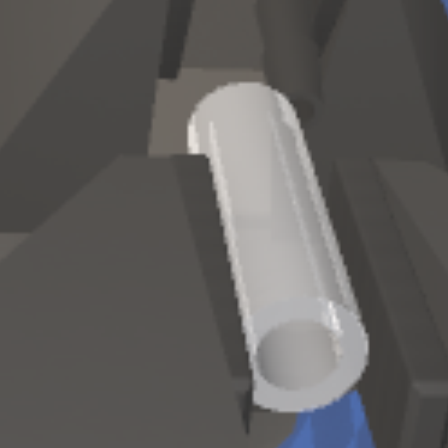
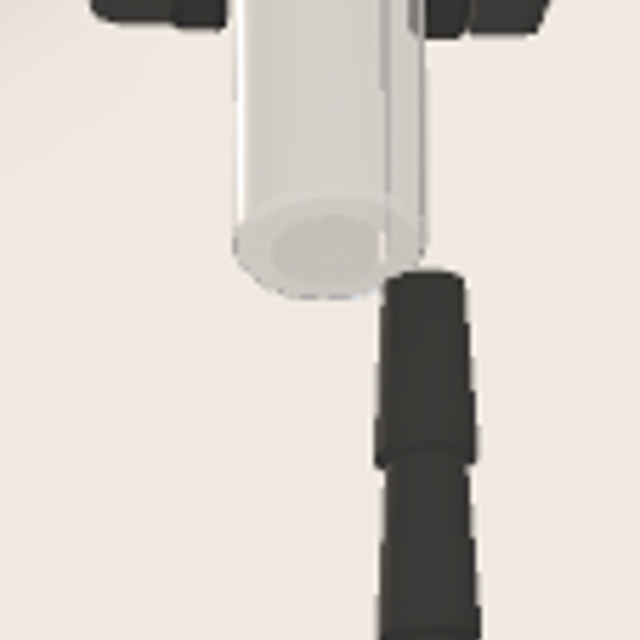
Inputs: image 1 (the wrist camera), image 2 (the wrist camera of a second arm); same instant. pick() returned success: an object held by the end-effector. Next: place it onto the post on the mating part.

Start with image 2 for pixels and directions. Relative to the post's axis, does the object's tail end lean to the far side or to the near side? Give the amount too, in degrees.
far side, 9°
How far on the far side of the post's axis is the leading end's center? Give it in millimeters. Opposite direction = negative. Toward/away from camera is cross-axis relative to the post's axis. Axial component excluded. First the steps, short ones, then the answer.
Image 2: leading end at (329, 251), post at (423, 286)
Image 1: leading end at (242, 131), post at (299, 111)
Let g be the gap along the axis, d the offset away from image 2's camera, and s the offset to the right in image 2
s ≈ -3.7 mm
In image 2 it looks 1.5 mm out along the axis: 0.92 g - 0.38 d - 0.01 s = 1.5
In image 1 it looks 0.6 mm out along the axis: 0.56 g - 0.76 d + 0.32 s = 0.6
Solving: g = 0.9 mm, d = -1.7 mm
Final answer: -1.7
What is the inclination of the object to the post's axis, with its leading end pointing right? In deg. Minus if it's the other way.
-1
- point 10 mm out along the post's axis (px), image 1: (313, 198)
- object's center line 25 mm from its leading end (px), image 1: (291, 328)
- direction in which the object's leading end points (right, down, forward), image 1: [-0.02, -0.58, 0.82]
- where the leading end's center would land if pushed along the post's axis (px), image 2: (329, 274)
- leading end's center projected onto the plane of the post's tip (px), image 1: (241, 124)
